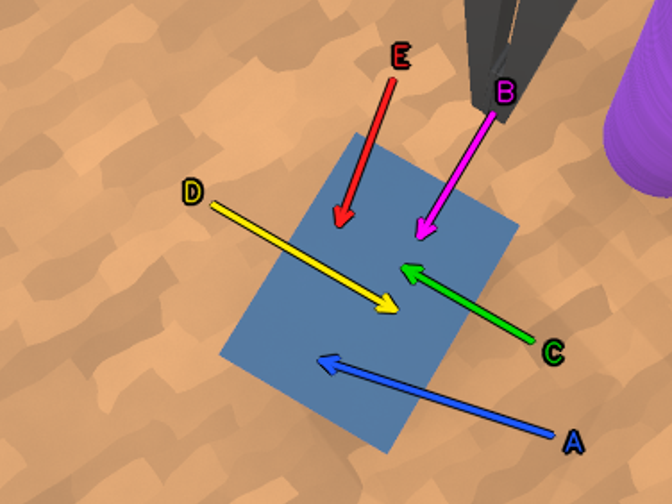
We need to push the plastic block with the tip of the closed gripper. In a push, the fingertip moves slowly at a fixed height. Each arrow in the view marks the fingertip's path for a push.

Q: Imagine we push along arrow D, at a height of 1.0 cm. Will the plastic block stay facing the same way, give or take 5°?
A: Yes.
